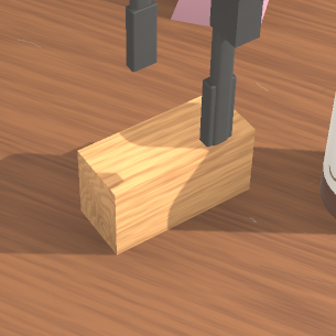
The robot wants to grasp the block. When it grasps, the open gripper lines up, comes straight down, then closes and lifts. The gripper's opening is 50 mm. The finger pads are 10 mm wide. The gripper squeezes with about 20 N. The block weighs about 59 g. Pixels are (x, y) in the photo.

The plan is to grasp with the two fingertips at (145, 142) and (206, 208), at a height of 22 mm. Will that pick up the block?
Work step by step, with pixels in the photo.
Way in: clear.
The fingers overlap it by 18 mm from their tips.
Width at the pads: 32 mm
Once gripped, the pads press on it head-on.
Weight: about 59 g
Center of mass: (166, 170), 1 mm horizontally from the middle of where it's gripped
The pads can hold that.
Answer: Yes
